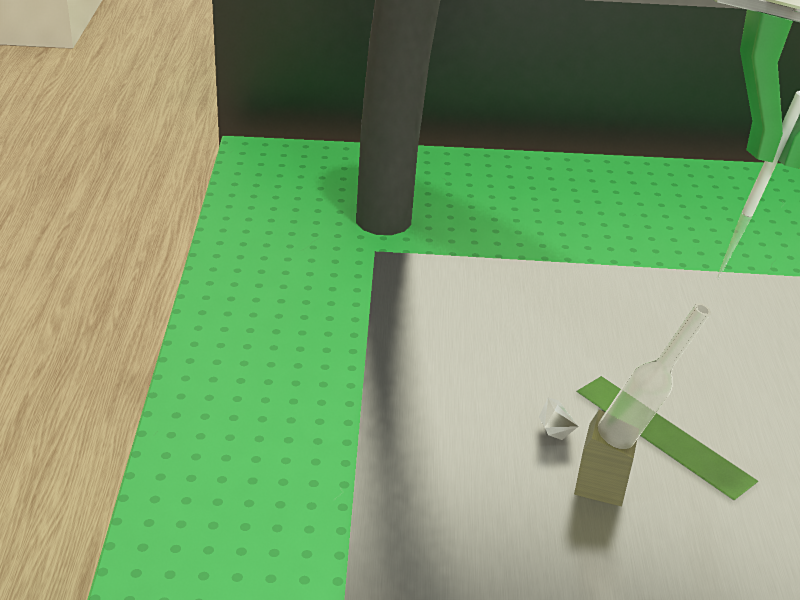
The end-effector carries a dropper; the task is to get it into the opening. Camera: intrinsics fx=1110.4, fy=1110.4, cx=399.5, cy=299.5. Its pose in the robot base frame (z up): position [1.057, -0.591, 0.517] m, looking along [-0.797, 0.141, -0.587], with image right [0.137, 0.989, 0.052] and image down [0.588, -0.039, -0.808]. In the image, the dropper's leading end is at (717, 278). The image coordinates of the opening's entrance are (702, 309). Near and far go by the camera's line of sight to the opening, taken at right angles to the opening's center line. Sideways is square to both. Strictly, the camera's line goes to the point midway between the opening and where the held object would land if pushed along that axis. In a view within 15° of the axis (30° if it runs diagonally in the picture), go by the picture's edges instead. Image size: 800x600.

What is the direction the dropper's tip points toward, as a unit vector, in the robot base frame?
[0.00, -0.16, -0.99]
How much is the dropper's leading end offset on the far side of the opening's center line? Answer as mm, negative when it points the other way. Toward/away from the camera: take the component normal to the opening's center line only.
5.9
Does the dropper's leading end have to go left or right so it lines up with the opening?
right
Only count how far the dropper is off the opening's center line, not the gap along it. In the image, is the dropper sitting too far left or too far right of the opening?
Left
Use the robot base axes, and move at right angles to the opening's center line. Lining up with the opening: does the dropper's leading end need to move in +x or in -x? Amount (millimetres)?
+x, 6.5 mm
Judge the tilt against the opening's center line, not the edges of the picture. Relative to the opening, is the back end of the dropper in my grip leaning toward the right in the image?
No
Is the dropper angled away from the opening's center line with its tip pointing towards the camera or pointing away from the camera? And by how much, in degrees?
towards, 2°
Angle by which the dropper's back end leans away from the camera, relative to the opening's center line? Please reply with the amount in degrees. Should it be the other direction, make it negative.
2
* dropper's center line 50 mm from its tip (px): (752, 203)
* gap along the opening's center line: 18.1 mm
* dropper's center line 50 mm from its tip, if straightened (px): (764, 211)
